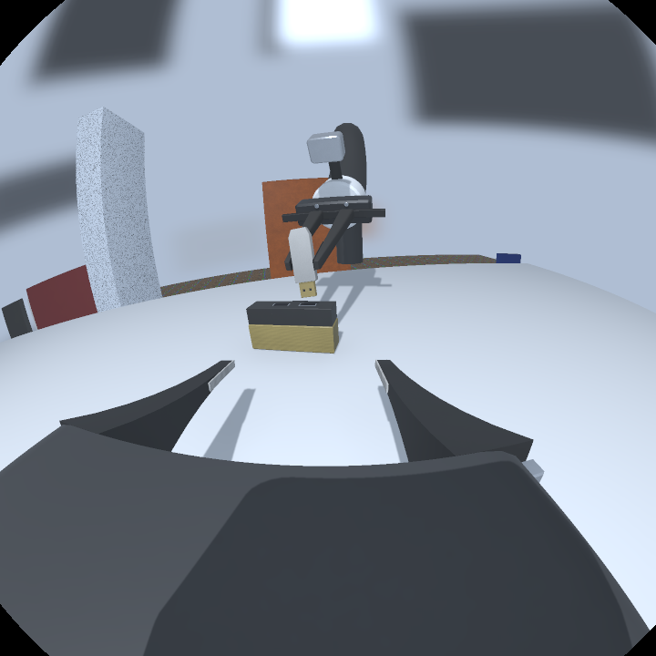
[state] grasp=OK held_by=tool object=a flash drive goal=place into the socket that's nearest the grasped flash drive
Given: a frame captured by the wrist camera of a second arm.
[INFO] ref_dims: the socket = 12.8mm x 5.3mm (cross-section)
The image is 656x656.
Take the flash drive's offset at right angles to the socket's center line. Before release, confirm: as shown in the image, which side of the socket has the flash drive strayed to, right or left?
Right

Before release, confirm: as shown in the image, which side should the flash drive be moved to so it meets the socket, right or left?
Left

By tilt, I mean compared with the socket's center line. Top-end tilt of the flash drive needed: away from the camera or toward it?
The top end needs tilting 9° toward the camera.

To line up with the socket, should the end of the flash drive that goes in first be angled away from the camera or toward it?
away

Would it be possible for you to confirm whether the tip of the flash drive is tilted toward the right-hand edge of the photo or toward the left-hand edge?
It is tilted toward the right-hand edge.

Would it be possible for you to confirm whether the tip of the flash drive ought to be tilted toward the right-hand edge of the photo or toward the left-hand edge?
It ought to be tilted toward the left-hand edge.

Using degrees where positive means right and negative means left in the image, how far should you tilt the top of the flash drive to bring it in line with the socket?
4°
